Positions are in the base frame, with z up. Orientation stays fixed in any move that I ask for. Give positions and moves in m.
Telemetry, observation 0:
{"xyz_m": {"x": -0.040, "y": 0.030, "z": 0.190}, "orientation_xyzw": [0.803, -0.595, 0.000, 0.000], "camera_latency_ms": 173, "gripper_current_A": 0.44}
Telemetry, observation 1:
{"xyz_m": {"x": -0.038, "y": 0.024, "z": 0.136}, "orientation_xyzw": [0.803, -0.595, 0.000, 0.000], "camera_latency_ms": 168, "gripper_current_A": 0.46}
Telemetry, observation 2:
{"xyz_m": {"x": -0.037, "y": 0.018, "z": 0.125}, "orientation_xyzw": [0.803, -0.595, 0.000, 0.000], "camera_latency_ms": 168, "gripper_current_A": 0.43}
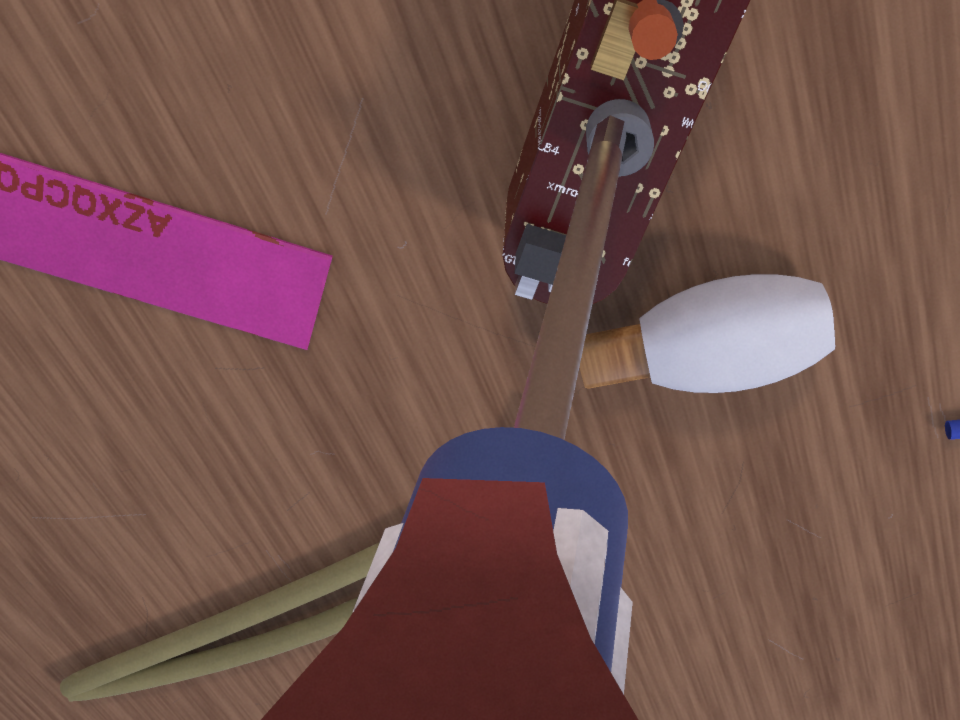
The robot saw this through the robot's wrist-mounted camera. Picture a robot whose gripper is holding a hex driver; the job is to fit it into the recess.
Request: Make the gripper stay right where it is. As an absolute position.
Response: {"x": -0.037, "y": 0.018, "z": 0.125}
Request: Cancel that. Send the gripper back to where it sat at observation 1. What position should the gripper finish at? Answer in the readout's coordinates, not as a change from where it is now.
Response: {"x": -0.038, "y": 0.024, "z": 0.136}
